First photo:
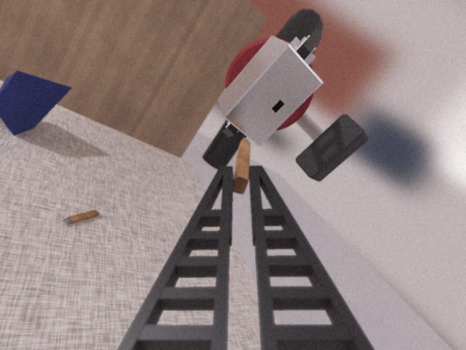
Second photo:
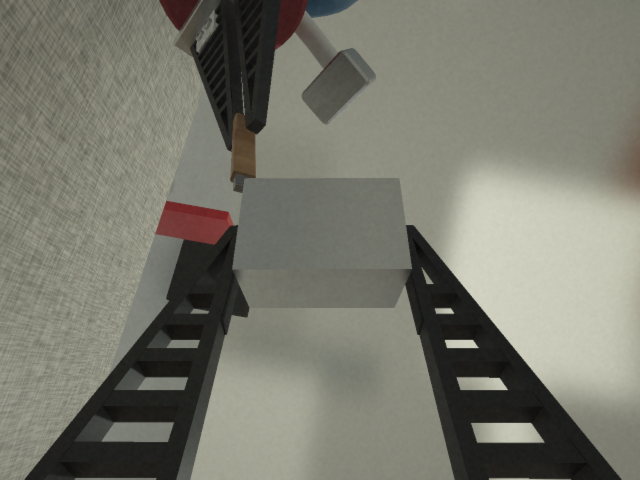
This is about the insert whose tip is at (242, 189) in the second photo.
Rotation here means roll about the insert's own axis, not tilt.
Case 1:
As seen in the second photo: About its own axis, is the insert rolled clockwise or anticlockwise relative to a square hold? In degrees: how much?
anticlockwise, 18°
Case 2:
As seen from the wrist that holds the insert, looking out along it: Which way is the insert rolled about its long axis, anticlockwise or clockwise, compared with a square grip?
clockwise
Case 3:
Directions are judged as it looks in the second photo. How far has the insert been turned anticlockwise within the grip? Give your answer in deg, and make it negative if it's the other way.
+18
